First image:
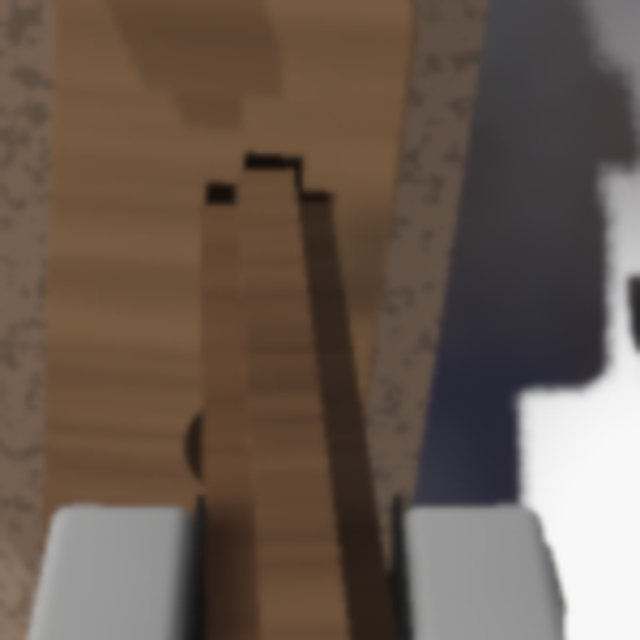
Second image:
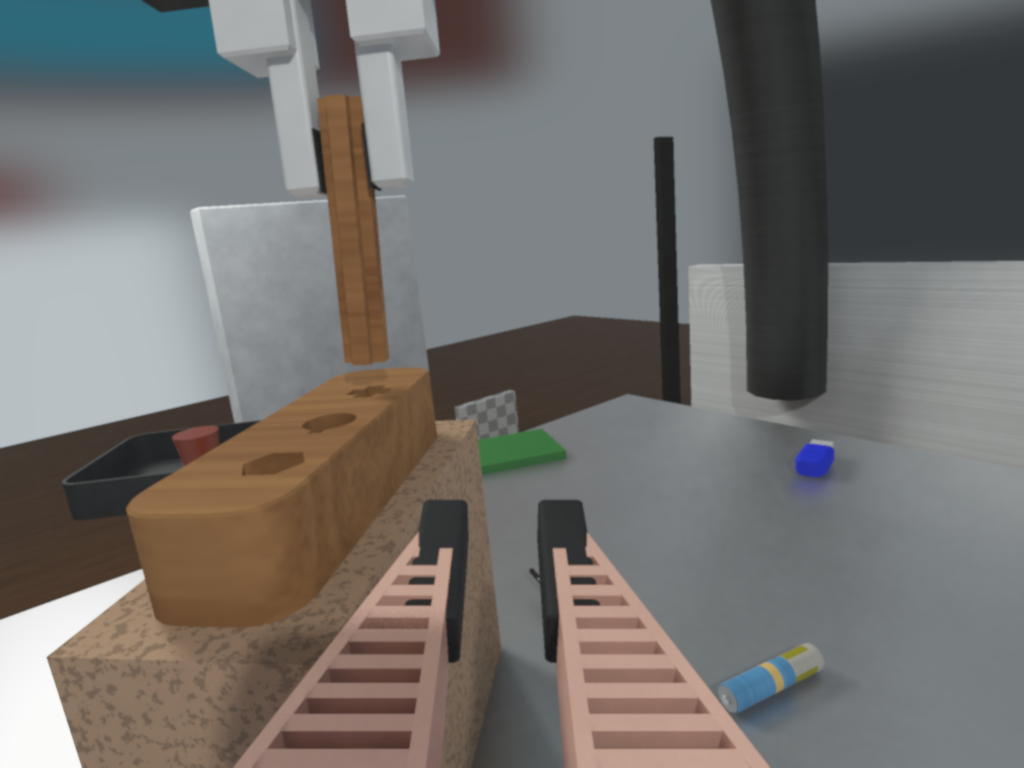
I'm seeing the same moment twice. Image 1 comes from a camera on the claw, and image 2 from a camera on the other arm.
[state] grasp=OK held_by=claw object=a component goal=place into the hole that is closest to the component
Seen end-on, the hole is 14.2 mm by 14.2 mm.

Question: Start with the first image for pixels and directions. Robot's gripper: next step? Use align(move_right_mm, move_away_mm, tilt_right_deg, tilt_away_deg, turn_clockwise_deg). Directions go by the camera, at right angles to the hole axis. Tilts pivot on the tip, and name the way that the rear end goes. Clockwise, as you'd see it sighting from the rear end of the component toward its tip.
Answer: align(0.3, 3.1, -3, 0, 5)
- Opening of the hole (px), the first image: (269, 213)
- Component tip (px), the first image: (265, 228)
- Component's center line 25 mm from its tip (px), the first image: (276, 356)
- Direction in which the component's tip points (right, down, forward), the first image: [-0.05, -0.54, 0.84]
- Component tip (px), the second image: (367, 360)
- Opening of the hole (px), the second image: (369, 391)
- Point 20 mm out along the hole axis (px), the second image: (360, 331)
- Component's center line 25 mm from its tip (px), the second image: (360, 284)
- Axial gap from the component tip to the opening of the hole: 9.8 mm
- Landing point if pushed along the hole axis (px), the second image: (371, 389)
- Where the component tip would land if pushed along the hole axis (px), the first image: (267, 187)
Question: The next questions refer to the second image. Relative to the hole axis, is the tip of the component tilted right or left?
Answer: Left
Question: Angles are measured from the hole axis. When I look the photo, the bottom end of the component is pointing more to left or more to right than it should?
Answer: left
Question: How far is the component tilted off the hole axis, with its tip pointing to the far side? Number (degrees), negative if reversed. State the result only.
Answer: 2
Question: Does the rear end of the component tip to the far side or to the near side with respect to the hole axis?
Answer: Near side
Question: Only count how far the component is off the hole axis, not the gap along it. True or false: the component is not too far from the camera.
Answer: False
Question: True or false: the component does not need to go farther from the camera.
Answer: True
